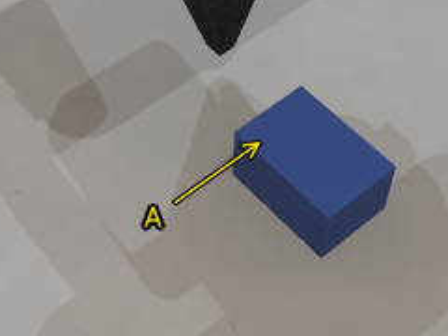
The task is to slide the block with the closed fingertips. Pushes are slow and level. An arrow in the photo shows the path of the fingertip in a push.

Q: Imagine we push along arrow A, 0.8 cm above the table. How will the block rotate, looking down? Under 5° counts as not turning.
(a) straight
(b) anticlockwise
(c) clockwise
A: c
